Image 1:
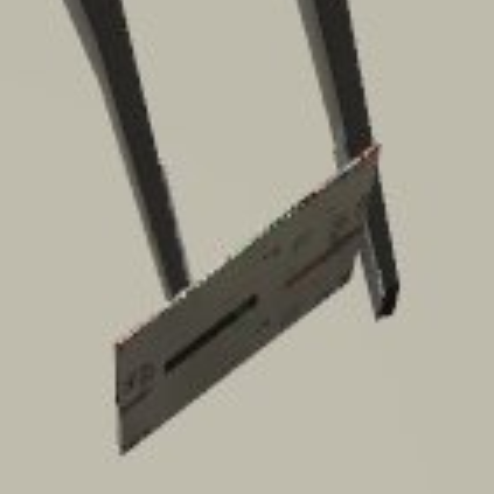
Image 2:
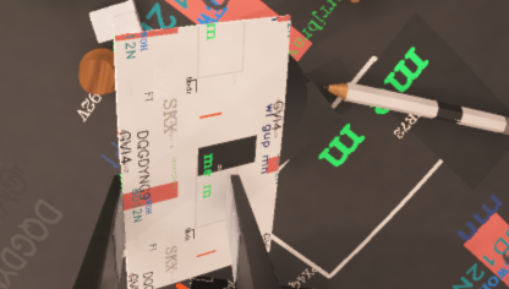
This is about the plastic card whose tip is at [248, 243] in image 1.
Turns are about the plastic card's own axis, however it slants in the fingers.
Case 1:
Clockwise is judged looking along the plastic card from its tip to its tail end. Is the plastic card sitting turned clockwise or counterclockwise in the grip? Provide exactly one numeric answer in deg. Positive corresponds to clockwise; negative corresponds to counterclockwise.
-25

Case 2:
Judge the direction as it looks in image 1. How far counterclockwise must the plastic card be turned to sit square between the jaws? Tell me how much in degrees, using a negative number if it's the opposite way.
-25

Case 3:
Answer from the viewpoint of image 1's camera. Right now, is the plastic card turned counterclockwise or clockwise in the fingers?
counterclockwise
